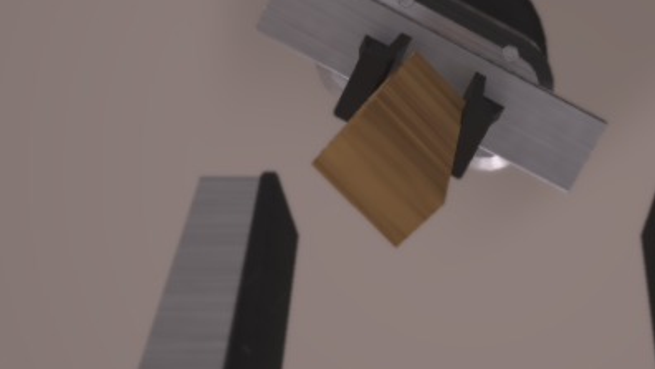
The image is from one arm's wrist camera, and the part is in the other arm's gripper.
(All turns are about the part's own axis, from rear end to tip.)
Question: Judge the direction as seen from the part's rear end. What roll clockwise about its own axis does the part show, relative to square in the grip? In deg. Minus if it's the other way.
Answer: -19

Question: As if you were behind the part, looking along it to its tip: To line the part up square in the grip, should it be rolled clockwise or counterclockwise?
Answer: clockwise

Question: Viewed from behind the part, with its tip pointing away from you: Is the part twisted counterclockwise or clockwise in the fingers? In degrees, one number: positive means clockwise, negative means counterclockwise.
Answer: -19

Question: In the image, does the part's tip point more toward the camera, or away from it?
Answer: toward
